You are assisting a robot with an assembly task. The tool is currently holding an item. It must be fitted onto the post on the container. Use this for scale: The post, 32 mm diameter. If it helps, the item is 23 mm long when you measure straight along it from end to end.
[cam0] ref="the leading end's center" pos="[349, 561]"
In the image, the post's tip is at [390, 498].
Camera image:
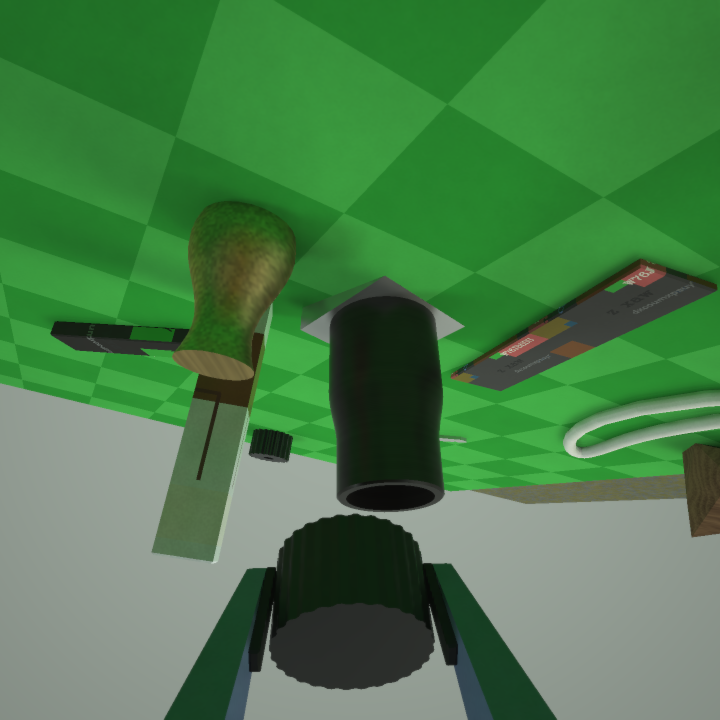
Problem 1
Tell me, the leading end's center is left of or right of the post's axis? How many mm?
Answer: 12 mm left
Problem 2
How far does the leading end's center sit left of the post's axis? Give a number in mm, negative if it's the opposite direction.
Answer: 12
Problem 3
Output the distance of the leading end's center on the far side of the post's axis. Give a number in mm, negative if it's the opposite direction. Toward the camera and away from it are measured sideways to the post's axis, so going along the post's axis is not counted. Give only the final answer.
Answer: -12
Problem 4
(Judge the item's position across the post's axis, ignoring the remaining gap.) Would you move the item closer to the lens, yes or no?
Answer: No
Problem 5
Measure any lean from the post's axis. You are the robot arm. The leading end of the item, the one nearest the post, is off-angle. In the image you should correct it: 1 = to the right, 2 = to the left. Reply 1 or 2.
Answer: 1
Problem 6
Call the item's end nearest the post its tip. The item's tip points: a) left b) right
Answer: a
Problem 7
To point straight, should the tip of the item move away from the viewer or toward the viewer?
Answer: toward
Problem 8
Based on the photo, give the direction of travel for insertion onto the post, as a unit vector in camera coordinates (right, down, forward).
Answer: [-0.01, -0.86, 0.51]
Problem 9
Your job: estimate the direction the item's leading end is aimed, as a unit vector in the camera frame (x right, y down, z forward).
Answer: [-0.04, -0.56, 0.83]
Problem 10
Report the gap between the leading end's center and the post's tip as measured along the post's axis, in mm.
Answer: 19
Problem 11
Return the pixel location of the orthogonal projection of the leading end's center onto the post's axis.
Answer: [393, 568]
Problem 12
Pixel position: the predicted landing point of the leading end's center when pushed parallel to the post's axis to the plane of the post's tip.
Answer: [349, 487]
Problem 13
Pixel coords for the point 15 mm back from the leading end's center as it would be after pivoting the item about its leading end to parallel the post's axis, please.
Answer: [350, 625]
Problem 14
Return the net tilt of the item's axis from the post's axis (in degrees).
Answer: 25.0
